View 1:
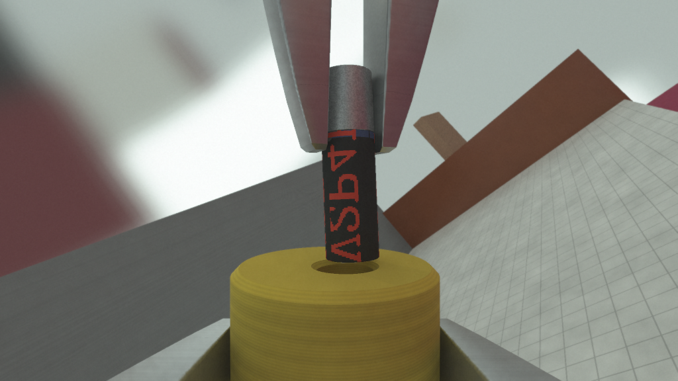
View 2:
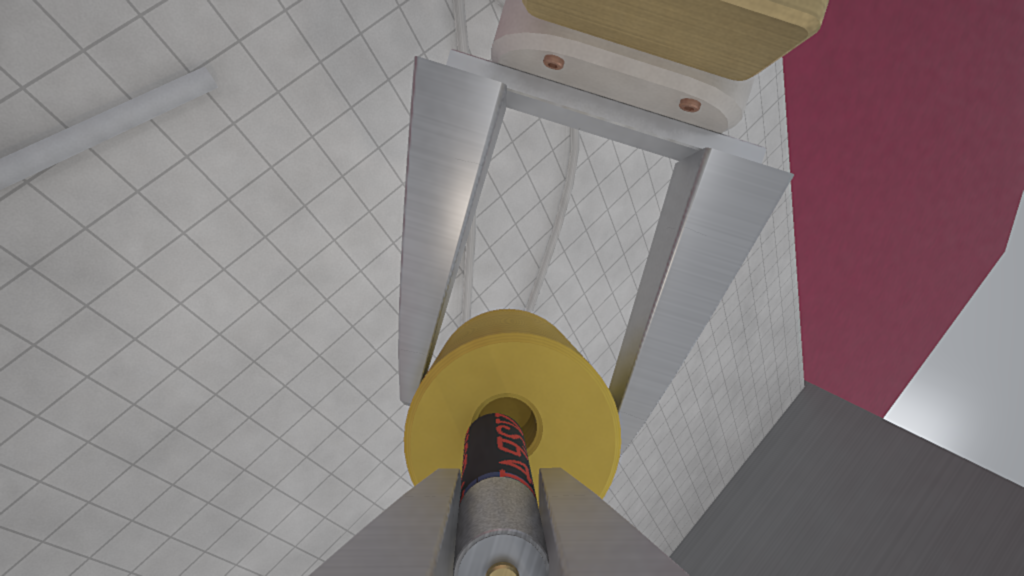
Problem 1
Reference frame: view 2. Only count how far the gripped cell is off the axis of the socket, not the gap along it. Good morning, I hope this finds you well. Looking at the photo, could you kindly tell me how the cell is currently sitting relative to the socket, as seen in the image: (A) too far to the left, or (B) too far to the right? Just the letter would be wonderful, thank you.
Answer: A
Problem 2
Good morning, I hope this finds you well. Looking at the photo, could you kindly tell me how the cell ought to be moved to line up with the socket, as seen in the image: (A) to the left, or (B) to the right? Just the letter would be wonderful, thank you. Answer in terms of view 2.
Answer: B
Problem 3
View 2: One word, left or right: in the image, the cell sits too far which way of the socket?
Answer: left
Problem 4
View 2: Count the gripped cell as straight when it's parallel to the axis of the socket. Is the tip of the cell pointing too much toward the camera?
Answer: Yes
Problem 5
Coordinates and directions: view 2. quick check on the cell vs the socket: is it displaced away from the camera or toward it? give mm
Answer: away from the camera, 2.6 mm
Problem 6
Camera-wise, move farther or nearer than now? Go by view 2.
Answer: Nearer
